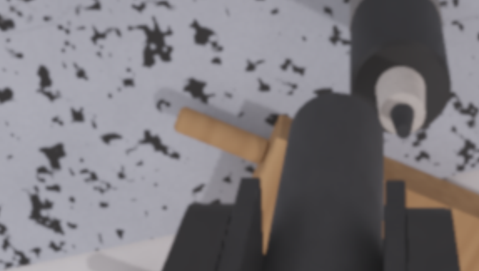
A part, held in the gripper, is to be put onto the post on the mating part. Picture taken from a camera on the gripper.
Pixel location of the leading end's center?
(336, 136)
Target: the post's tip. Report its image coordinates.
(403, 131)
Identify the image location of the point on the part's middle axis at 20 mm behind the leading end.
(329, 210)
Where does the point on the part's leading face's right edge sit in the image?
(384, 136)
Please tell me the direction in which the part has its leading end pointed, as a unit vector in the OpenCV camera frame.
[0.02, -0.52, 0.85]
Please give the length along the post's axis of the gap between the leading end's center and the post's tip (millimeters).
1
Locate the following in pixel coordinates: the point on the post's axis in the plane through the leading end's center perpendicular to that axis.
(403, 133)
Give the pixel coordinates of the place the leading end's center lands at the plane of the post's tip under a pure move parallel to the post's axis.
(336, 134)
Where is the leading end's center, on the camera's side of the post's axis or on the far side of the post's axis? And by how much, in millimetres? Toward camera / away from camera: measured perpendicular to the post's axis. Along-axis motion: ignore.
0 mm
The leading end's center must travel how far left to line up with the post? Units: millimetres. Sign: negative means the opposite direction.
-8
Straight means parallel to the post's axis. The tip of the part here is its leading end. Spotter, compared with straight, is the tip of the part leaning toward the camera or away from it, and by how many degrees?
Away from the camera, 3°
